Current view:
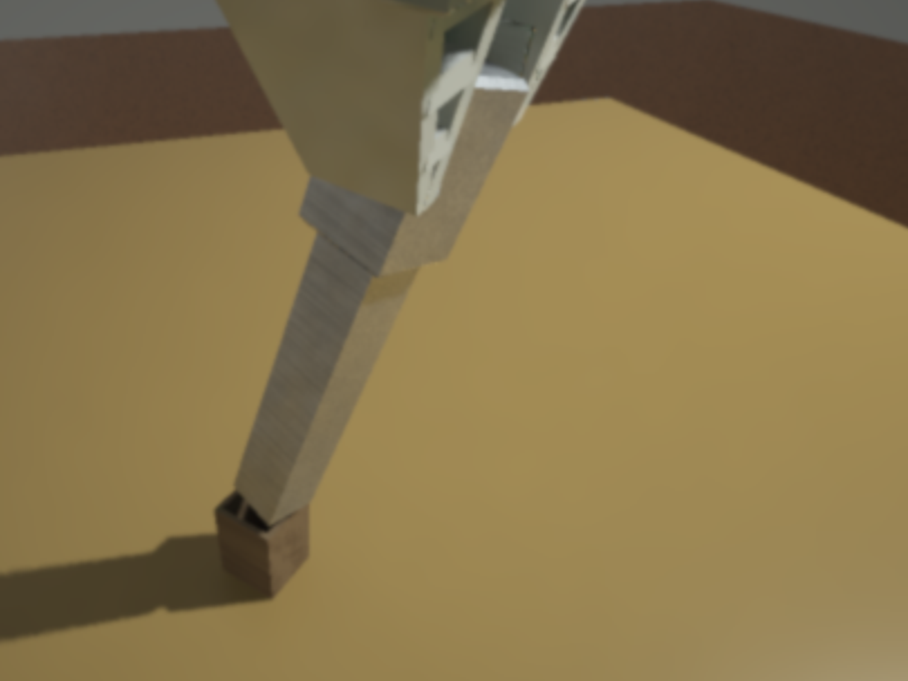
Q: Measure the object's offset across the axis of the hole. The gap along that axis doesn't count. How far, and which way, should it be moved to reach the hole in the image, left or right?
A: 2.3 mm left

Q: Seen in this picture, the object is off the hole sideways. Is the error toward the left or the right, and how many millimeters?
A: Toward the right, 2.3 mm

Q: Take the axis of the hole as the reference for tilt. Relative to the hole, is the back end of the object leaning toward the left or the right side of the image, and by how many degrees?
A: Toward the right side, 17 degrees

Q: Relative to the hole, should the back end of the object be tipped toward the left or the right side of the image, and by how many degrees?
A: Toward the left side, 17 degrees

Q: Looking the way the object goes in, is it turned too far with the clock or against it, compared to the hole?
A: With it

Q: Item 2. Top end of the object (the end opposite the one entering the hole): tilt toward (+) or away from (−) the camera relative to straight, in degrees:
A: 3°

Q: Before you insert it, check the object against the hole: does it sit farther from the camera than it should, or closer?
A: Closer

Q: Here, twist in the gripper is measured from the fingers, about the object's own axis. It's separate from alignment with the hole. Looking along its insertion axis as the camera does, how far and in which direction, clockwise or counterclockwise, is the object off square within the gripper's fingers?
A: It's 14° clockwise off square in the fingers.

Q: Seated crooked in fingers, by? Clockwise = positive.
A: +14°
